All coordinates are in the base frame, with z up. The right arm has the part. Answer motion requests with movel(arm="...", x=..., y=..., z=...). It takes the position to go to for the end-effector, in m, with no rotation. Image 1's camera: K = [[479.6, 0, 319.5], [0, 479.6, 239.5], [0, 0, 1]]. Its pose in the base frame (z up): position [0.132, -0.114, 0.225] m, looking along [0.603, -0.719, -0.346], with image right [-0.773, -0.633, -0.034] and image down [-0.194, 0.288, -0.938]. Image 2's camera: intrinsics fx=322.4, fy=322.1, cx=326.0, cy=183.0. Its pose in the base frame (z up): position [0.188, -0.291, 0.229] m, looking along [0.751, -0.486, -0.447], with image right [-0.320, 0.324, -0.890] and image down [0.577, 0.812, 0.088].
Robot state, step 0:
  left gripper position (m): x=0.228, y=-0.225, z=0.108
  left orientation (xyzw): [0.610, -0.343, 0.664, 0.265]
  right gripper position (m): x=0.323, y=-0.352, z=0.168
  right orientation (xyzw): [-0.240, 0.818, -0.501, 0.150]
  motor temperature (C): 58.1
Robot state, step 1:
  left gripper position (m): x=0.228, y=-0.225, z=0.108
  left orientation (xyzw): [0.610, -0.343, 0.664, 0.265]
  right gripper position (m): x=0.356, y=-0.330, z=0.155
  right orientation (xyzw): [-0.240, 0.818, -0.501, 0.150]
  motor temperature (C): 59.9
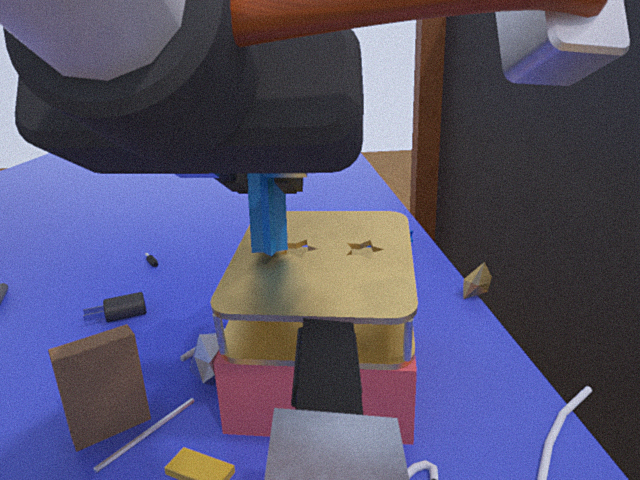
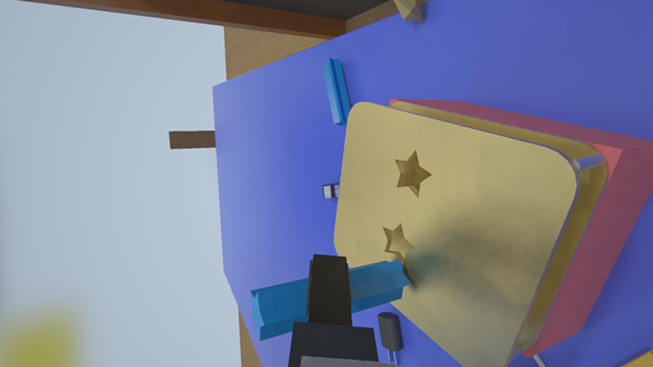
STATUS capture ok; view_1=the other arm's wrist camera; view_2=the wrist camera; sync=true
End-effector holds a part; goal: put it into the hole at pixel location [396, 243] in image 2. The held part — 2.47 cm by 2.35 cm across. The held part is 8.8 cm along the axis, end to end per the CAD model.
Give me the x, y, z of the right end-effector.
x=0.356, y=-0.330, z=0.155
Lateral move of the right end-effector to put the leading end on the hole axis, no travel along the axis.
movel(arm="right", x=0.345, y=-0.347, z=0.156)
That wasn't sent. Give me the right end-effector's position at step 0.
x=0.323, y=-0.352, z=0.168
